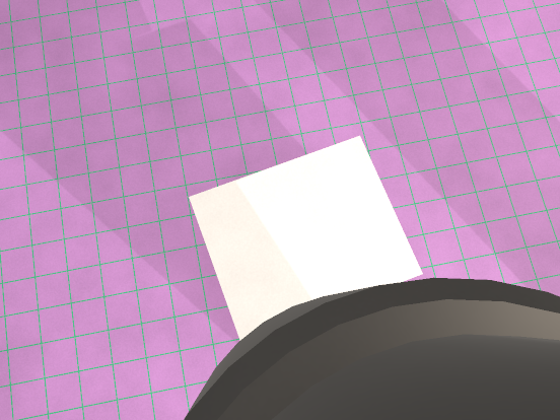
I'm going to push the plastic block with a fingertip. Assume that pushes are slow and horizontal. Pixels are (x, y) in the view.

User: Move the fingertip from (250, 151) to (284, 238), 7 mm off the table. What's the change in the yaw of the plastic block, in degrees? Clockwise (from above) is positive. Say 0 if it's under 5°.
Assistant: 0
